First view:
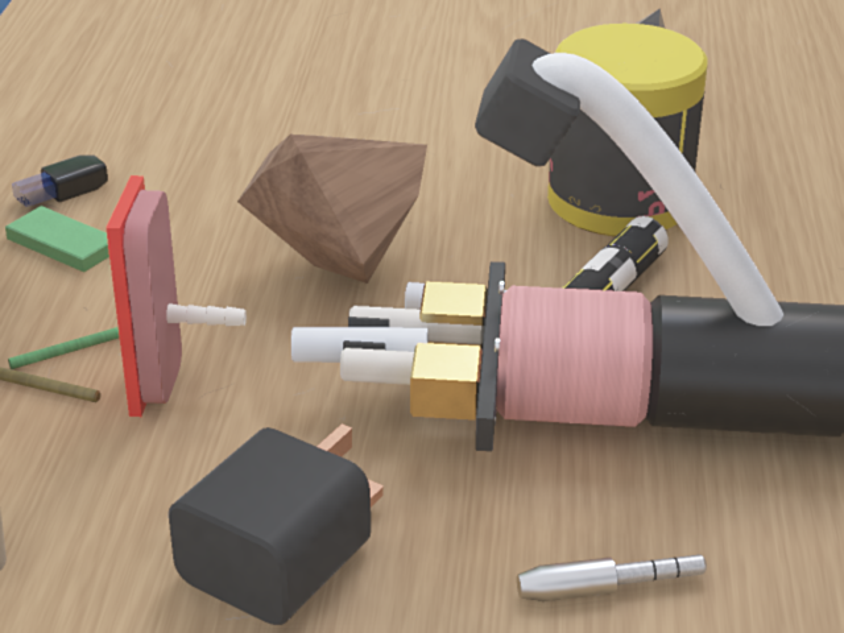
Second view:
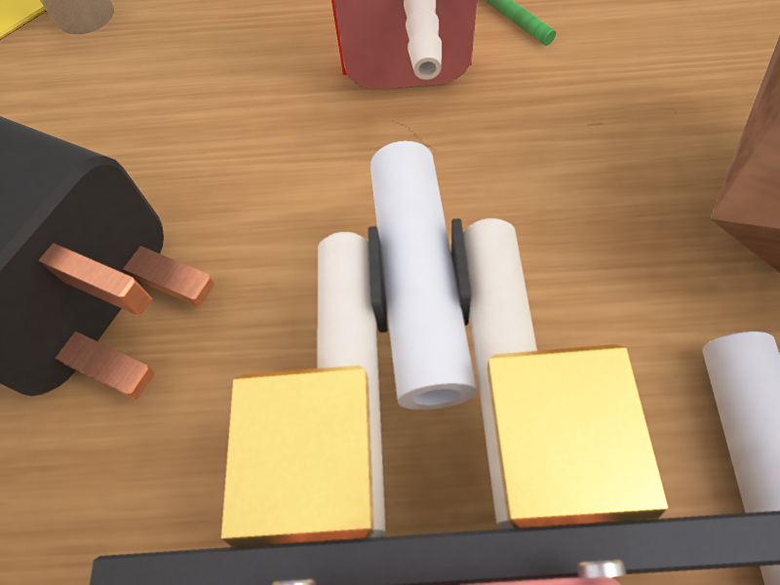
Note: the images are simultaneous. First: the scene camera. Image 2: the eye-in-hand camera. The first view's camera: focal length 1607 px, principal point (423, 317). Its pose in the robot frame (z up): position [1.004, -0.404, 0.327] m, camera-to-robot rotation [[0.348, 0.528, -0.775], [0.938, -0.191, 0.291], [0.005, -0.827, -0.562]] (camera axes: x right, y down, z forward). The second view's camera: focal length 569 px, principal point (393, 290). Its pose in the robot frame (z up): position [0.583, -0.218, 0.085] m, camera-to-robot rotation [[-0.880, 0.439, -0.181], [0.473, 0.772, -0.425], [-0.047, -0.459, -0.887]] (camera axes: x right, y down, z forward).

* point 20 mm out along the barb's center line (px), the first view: (300, 320)
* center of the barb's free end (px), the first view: (244, 317)
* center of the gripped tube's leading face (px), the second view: (401, 162)
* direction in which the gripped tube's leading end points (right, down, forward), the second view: [-0.11, -0.87, 0.48]

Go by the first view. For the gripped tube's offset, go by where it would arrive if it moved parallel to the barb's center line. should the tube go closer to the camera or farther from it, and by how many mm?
farther from the camera, 1.8 mm
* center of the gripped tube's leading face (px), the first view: (293, 344)

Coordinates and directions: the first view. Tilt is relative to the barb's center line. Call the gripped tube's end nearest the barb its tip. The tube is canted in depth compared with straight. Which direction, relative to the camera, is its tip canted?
Toward the camera
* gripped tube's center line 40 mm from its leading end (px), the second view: (430, 352)

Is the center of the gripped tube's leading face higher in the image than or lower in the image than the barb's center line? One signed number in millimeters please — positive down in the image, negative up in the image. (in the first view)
8.8

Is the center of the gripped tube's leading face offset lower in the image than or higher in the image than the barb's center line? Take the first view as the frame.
lower
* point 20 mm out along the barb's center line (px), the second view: (436, 145)
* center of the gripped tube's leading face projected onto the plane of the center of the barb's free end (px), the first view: (242, 342)
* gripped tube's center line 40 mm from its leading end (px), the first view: (405, 345)
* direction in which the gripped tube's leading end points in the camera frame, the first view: [-1.00, 0.00, 0.03]
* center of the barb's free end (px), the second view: (427, 68)
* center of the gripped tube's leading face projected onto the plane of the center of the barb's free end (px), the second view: (396, 95)

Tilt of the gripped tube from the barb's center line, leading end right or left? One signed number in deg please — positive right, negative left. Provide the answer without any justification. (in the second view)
-3

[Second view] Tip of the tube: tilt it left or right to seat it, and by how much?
Right by 3°

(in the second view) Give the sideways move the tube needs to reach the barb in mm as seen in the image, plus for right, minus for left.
+6.9 mm
